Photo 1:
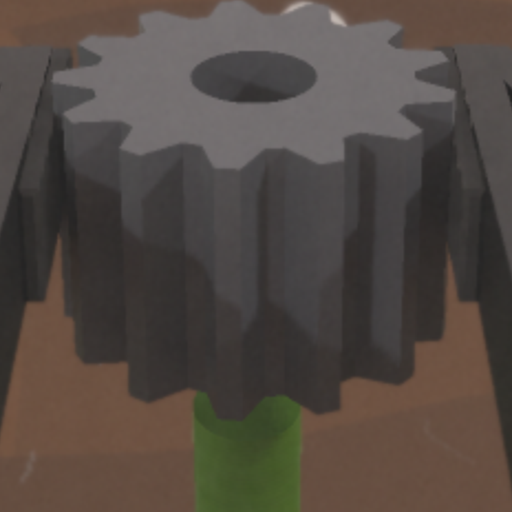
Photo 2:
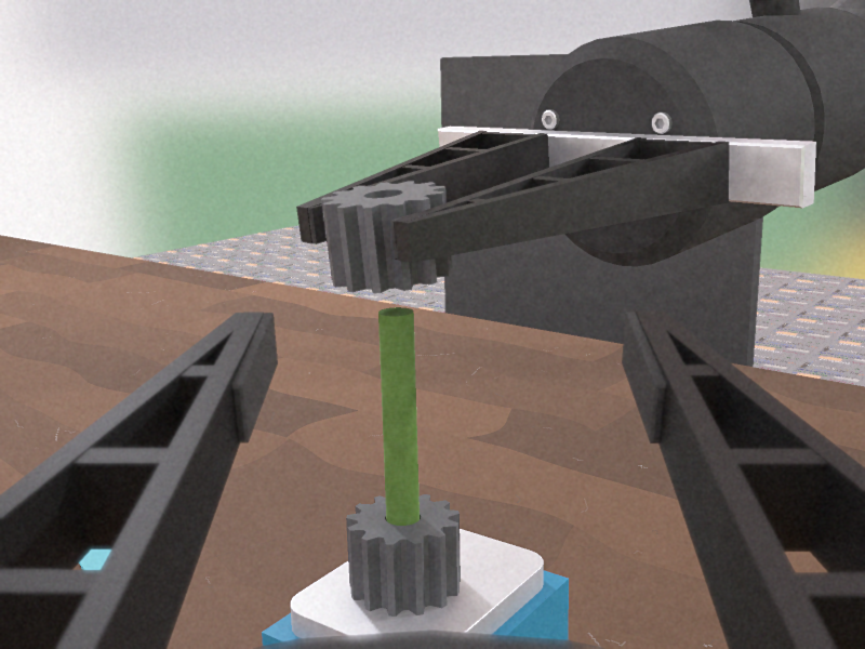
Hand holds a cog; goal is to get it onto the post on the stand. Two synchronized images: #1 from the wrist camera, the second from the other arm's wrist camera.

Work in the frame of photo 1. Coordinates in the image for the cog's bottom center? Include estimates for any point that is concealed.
(254, 309)

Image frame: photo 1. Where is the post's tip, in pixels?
(246, 404)

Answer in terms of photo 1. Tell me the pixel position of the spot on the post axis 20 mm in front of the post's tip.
(244, 157)

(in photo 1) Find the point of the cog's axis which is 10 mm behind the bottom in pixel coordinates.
(254, 176)

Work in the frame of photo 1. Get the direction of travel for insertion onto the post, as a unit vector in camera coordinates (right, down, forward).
[0.01, 0.87, 0.49]

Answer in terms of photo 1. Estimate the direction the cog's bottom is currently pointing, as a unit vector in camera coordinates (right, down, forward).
[0.01, 0.91, 0.41]

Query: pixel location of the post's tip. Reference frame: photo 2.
(396, 311)

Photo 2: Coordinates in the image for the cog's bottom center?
(392, 274)

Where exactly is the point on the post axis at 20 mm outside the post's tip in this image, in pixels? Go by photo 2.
(392, 217)

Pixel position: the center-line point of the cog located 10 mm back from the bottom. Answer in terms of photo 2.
(387, 228)

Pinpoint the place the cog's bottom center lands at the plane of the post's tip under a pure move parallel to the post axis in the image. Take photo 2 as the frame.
(393, 311)

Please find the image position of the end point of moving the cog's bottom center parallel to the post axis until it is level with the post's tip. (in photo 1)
(255, 402)

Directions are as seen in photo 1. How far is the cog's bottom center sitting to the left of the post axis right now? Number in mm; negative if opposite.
-1

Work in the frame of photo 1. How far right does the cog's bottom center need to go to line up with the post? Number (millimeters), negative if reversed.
-1

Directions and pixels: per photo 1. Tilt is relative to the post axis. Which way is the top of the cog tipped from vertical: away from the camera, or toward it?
away

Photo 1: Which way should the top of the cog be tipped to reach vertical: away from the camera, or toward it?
toward

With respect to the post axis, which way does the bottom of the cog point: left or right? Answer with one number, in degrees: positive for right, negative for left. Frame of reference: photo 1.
-0.1

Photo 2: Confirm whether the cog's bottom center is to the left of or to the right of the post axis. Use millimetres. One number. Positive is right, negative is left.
-1

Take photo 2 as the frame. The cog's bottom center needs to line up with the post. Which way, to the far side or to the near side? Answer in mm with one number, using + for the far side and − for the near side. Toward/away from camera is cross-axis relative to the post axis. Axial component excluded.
0
